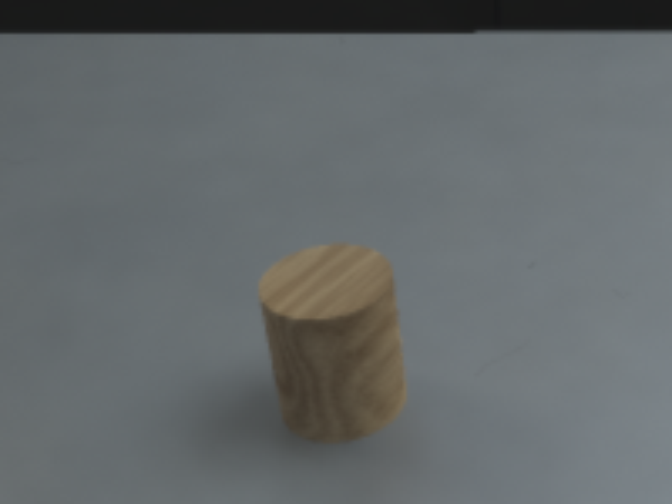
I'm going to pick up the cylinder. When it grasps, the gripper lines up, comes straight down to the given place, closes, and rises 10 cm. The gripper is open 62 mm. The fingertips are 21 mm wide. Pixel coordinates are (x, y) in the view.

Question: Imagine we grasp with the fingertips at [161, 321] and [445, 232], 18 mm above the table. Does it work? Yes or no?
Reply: No
